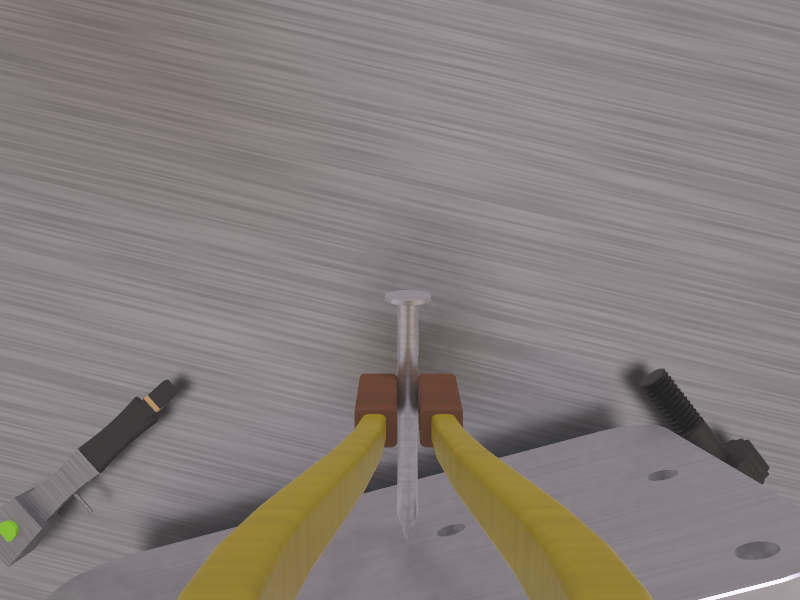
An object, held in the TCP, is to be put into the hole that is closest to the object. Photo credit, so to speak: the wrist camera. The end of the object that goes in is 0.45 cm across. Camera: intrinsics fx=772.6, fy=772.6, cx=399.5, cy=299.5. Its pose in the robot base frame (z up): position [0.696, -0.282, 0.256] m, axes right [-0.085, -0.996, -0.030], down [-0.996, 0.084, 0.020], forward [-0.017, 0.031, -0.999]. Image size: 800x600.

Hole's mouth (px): (450, 530)
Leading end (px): (407, 539)
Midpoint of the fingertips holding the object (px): (407, 390)
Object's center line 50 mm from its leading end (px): (407, 334)
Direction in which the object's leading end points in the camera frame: [0.00, 0.97, 0.24]
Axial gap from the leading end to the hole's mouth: 0.9 mm
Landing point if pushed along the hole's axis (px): (408, 543)
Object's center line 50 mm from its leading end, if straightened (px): (351, 333)
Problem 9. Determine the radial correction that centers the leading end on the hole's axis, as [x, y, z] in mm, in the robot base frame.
[1.8, -10.1, -1.8]
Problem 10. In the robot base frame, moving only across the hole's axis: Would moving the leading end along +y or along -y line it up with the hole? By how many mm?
-y, 10.1 mm
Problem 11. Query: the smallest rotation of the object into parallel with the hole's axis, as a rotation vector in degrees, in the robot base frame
[-2, 13, 15]
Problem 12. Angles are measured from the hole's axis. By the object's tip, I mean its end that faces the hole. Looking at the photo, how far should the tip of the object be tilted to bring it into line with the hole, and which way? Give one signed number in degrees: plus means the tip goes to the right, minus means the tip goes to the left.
14.1°
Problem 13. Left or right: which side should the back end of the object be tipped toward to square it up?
Left
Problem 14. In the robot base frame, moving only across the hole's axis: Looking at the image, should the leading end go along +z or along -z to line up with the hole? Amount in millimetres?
-z, 1.8 mm
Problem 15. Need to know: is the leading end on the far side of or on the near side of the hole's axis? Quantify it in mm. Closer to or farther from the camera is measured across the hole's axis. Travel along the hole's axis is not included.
Near side, 1.0 mm
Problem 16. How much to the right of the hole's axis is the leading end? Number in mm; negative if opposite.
-10.3
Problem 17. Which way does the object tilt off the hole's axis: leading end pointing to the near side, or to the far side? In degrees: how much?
Far side, 14.3 degrees
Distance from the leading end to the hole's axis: 10.4 mm
